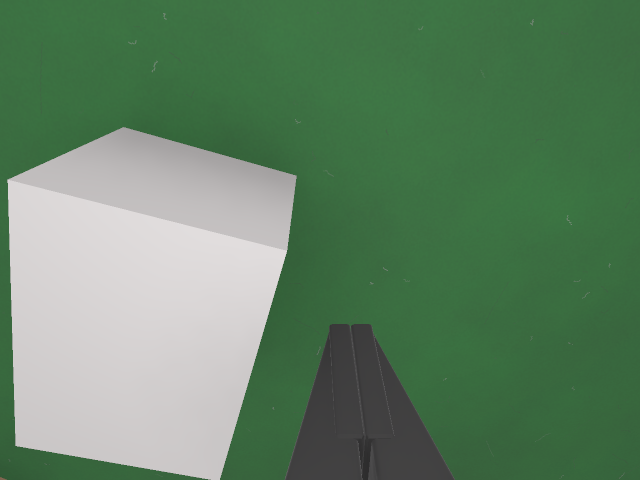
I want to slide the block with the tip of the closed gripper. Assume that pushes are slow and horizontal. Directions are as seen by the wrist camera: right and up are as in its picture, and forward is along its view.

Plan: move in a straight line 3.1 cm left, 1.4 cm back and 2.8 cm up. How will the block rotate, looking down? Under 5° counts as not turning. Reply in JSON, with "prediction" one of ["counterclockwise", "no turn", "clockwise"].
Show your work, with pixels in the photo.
The push goes from [349, 351] to [223, 249].
In the photo, it goes mostly left.
The center of mass is at [169, 297]. Projected to the push's height, it's at [163, 309].
The push's line passes above the center of mass.
Pushing left, above the center of mass, turns it counterclockwise.
Answer: {"prediction": "counterclockwise"}

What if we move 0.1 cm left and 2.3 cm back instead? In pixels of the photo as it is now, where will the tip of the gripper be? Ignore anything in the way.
[353, 379]

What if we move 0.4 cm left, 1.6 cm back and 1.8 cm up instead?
[338, 292]
